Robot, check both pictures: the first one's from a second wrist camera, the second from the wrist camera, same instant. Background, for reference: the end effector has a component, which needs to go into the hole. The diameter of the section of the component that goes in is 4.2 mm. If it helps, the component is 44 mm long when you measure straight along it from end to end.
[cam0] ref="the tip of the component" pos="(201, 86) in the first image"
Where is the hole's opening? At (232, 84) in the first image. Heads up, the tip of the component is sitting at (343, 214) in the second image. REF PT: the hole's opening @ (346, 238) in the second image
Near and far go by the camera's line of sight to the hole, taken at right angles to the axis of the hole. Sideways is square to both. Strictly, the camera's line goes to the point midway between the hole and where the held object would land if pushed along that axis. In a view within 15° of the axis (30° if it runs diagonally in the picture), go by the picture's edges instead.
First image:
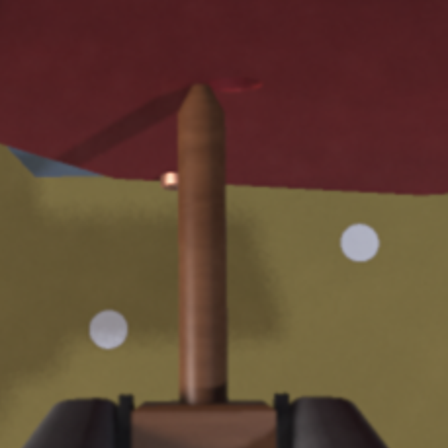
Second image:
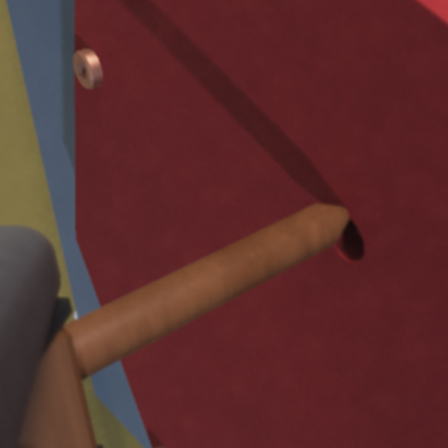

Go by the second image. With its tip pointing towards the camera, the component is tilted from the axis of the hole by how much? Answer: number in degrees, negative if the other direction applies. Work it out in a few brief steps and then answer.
If it were straight, the component would be seen about 56° from end-on
It's seen about 56° from end-on
Its rear end leans 56 - 56 = 0°
So: 0

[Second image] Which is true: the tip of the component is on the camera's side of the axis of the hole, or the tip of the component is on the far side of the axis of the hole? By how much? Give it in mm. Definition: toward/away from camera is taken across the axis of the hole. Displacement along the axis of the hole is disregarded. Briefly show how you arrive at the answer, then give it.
The second image: tip at (343, 214), hole at (346, 238)
The first image: tip at (201, 86), hole at (232, 84)
Let g be the gap along the axis, d the offset away from the second image's camera, and s the offset downward in the second image
s ≈ -2.2 mm
In the second image it looks -0.9 mm out along the axis: 0.84 g + 0.54 d + 0.01 s = -0.9
In the first image it looks -2.8 mm across the axis (right is positive): 0.6 d + 0.8 s = -2.8
Solving: g = 0.1 mm, d = -1.7 mm
So: camera's side, 1.7 mm
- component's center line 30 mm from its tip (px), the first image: (204, 425)
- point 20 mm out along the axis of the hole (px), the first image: (235, 307)
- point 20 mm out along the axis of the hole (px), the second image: (160, 338)
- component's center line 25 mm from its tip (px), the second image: (93, 341)
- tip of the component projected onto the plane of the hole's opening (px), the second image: (344, 213)
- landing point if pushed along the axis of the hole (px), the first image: (201, 84)
